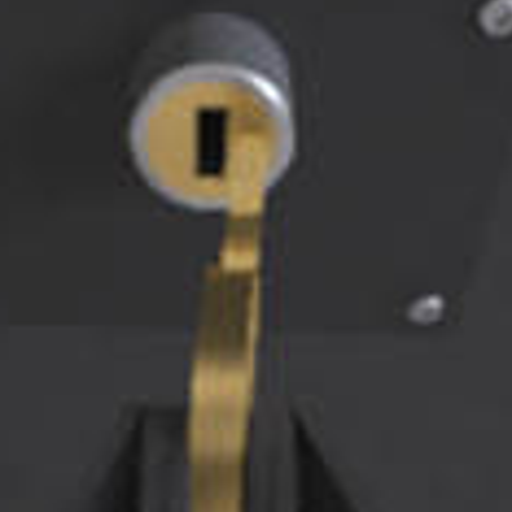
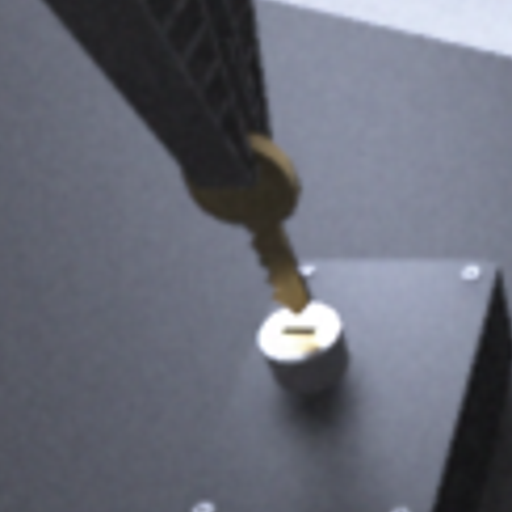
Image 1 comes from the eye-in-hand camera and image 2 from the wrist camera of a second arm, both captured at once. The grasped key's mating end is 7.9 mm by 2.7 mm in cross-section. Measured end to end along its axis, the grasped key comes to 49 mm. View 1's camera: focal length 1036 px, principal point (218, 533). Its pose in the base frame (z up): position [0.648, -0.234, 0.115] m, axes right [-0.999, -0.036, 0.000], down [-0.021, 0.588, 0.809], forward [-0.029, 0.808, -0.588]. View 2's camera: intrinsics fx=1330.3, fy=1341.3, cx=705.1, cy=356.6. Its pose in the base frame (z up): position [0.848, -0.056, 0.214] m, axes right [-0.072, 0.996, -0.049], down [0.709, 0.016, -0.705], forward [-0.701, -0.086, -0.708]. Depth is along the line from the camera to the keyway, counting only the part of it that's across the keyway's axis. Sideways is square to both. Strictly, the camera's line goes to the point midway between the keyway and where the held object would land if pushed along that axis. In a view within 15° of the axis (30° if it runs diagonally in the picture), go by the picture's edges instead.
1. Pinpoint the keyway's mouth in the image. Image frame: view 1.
(211, 143)

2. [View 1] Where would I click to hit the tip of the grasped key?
(252, 144)

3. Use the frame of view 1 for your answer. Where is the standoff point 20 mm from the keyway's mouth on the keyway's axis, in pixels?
(210, 266)

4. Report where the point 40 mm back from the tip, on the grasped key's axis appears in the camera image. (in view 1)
(223, 427)

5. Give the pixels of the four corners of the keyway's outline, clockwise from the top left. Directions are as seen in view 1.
(195, 105), (229, 106), (225, 179), (194, 178)

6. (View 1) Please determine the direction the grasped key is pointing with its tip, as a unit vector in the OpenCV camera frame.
[0.08, -0.80, 0.59]

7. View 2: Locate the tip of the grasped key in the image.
(297, 312)

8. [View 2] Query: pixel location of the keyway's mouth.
(299, 331)

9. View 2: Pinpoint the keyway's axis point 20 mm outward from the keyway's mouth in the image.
(273, 261)

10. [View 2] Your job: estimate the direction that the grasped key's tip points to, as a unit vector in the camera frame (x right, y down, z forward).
[0.06, 0.65, 0.76]

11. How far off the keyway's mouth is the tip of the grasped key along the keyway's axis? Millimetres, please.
1.7 mm

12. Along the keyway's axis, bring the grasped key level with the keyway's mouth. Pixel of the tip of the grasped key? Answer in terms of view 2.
(299, 317)

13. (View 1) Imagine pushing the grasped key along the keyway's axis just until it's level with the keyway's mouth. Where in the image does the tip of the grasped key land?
(252, 135)

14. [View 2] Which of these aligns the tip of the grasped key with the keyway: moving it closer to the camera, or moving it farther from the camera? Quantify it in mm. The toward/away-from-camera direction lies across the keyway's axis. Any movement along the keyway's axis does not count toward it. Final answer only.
closer, 4.3 mm

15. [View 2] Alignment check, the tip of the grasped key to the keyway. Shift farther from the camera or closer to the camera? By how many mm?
closer, 4.3 mm

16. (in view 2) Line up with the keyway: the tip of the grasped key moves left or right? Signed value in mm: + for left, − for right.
+1.1

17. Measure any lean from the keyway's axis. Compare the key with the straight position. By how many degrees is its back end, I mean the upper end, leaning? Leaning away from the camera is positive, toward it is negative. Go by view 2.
-4°
